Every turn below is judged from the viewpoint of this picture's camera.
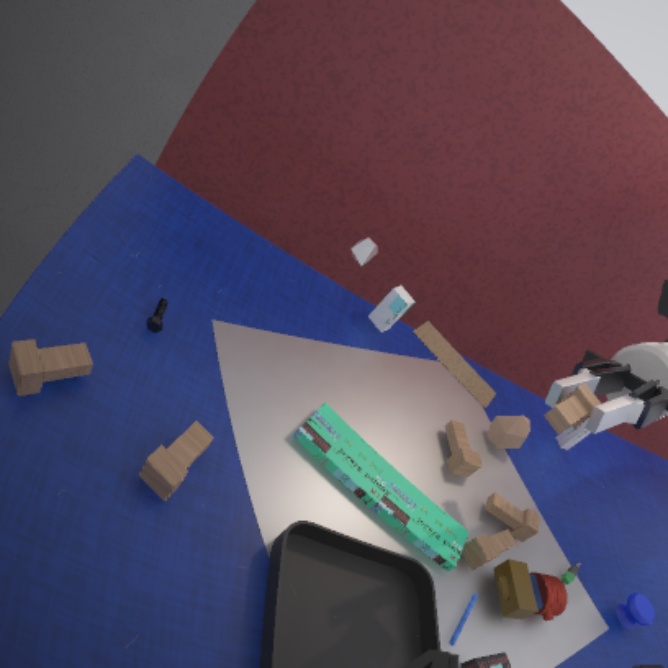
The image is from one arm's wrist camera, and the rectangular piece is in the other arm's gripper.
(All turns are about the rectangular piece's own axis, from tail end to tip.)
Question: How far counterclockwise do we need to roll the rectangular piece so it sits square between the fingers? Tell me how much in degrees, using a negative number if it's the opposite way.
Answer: 25
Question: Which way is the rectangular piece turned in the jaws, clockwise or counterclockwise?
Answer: Clockwise
